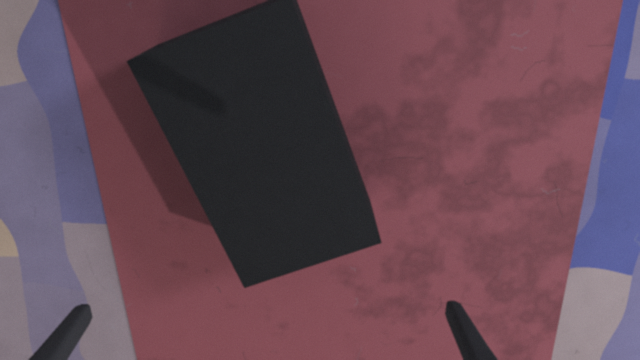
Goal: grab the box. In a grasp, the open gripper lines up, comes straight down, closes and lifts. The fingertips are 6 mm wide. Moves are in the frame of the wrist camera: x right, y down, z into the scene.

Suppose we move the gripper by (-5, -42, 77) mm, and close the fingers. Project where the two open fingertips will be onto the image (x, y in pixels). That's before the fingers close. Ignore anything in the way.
(164, 163) and (389, 162)

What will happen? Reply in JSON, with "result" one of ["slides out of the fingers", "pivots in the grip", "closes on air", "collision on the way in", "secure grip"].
{"result": "secure grip"}
